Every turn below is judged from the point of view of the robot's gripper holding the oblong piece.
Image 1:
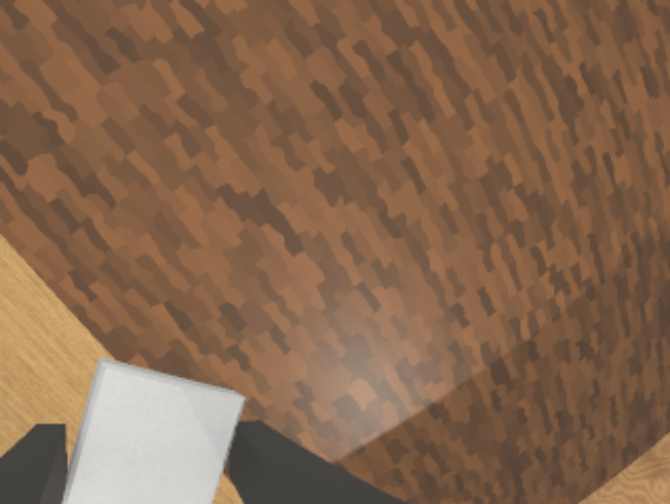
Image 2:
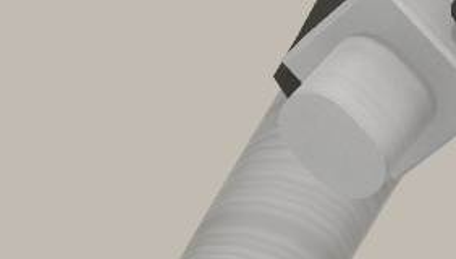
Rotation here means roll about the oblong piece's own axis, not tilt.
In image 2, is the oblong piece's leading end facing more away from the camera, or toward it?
toward
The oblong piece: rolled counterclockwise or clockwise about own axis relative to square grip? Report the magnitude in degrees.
16° clockwise
